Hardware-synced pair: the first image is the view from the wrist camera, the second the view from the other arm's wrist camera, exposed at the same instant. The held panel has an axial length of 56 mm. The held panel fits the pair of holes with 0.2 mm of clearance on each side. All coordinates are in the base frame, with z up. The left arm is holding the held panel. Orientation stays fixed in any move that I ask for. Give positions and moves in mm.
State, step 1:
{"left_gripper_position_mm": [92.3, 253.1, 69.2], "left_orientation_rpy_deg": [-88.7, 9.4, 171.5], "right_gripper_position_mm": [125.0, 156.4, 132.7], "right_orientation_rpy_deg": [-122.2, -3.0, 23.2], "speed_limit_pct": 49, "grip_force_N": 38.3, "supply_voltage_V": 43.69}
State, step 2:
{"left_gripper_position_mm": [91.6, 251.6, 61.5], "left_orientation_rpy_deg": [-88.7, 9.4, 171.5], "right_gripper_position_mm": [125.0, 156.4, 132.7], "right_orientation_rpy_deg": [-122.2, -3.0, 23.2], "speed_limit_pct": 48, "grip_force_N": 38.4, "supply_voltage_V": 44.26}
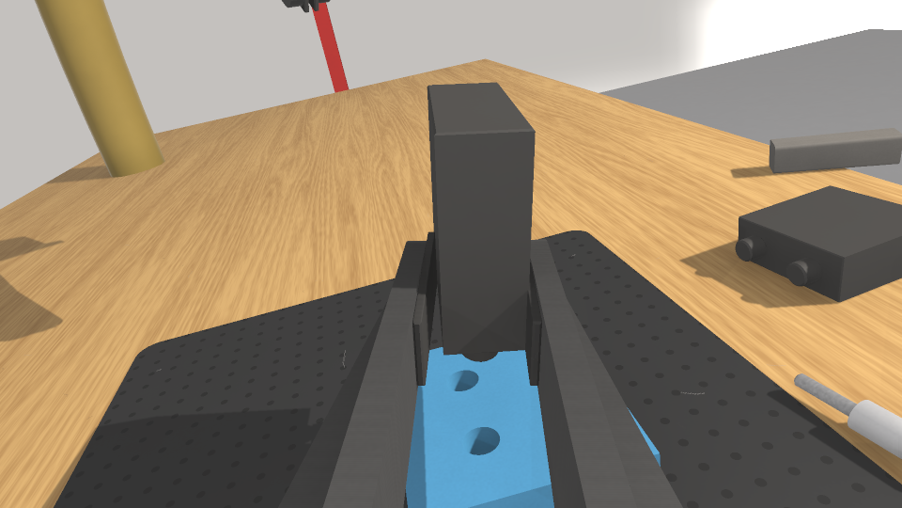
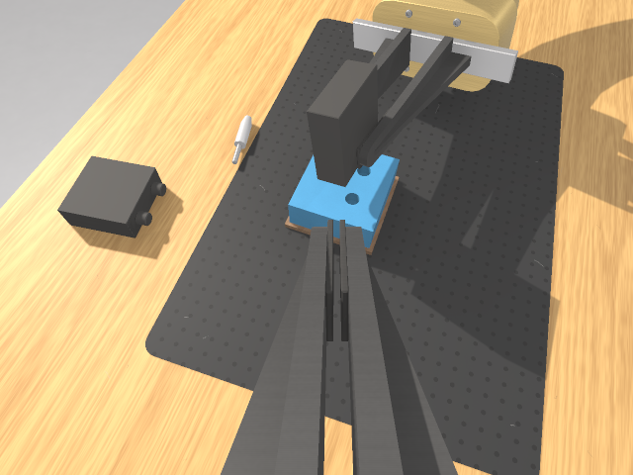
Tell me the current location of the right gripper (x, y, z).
[125.0, 156.4, 132.7]
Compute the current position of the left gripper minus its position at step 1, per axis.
[-0.7, -1.5, -7.7]
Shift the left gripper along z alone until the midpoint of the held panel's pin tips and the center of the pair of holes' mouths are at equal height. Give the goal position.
[91.6, 251.6, 39.6]
